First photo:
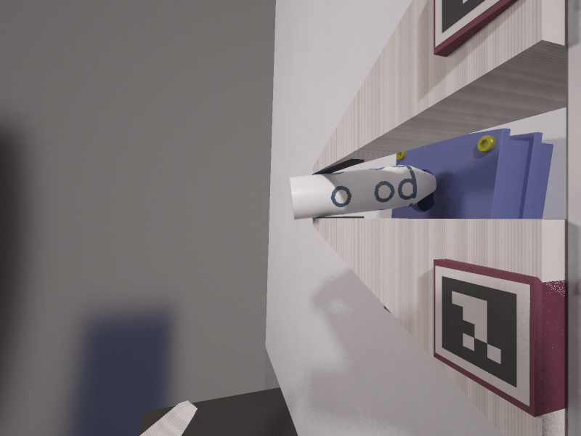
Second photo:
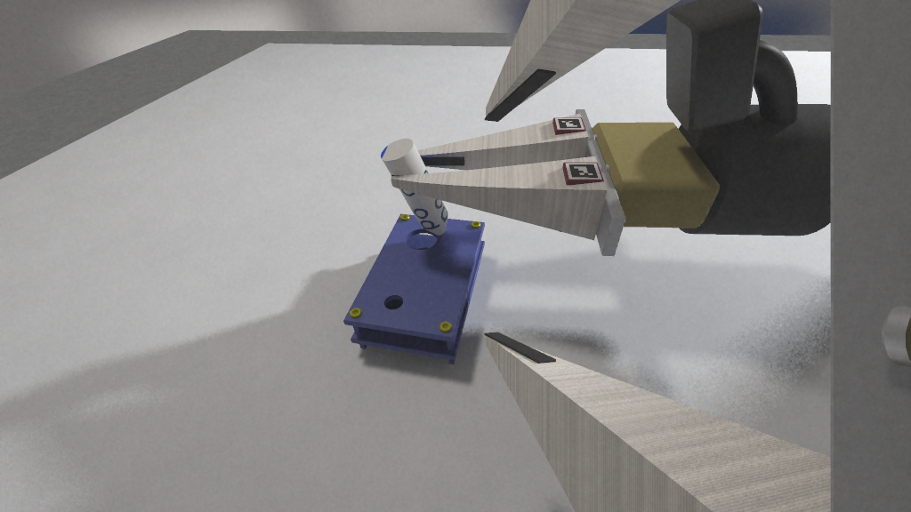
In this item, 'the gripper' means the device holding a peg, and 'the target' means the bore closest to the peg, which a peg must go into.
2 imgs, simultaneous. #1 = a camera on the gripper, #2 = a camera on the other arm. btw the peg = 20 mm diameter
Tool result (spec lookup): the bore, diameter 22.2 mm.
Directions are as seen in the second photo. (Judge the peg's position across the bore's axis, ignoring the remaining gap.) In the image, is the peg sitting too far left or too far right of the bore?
Right
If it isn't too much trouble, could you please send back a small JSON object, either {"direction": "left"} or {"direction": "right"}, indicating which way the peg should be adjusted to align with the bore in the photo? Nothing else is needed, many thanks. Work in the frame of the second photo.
{"direction": "left"}
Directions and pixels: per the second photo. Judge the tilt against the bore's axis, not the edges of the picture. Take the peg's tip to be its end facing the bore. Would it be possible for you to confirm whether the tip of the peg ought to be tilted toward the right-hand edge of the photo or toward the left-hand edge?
It ought to be tilted toward the left-hand edge.
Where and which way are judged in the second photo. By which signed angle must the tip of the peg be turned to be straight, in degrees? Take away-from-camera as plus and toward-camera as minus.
-3°
